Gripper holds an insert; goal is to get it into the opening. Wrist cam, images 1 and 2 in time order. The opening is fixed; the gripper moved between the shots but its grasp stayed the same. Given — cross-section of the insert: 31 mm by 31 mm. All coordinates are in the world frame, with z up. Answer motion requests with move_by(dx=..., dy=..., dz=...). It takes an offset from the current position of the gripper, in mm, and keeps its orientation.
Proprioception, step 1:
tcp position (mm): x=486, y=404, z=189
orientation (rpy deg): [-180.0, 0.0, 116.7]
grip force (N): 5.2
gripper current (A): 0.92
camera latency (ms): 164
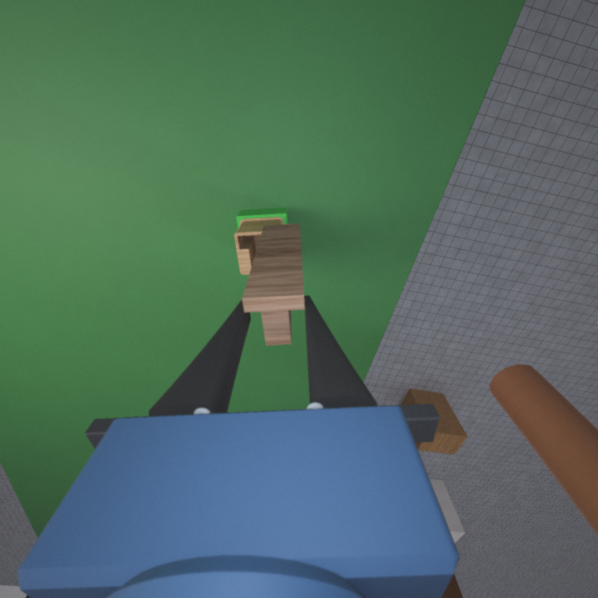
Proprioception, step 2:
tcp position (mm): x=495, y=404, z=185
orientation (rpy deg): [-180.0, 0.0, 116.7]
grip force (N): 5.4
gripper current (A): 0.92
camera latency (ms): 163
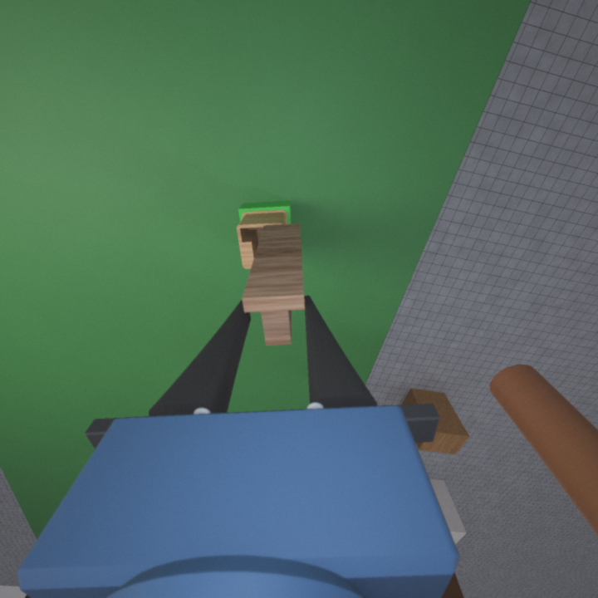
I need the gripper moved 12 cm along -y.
move_by(dx=0, dy=-120, dz=0)

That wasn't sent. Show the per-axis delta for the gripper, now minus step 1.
x=9, y=0, z=-4
